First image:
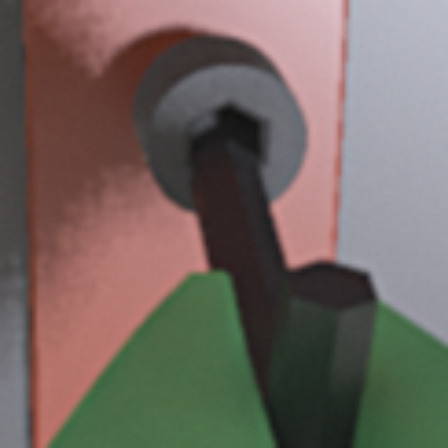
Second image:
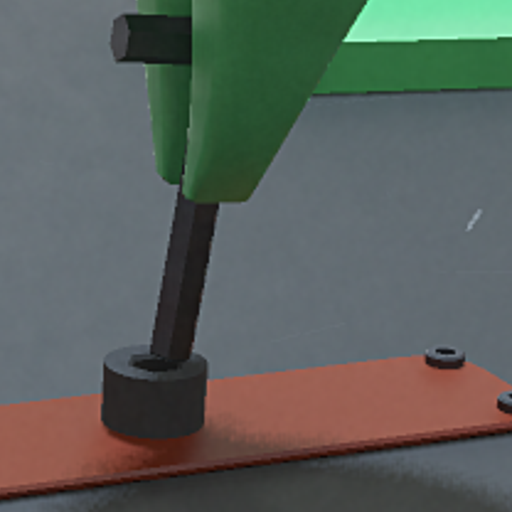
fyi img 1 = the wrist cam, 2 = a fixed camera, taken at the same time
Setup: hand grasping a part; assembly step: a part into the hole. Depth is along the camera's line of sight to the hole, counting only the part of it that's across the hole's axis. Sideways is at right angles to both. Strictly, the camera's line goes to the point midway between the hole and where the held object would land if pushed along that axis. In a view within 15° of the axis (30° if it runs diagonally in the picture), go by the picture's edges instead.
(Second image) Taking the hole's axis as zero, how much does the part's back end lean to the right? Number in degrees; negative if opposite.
6
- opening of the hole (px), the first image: (227, 144)
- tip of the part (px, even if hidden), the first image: (222, 169)
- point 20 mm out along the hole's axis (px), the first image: (266, 226)
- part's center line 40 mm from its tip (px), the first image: (281, 402)
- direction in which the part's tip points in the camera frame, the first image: [0.00, -0.53, 0.85]
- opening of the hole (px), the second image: (155, 362)
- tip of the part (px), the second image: (170, 354)
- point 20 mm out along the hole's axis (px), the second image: (163, 241)
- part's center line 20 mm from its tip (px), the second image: (192, 234)
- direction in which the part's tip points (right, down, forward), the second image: [-0.11, 0.89, 0.44]
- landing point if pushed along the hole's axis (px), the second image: (169, 362)
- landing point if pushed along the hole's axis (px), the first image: (219, 163)
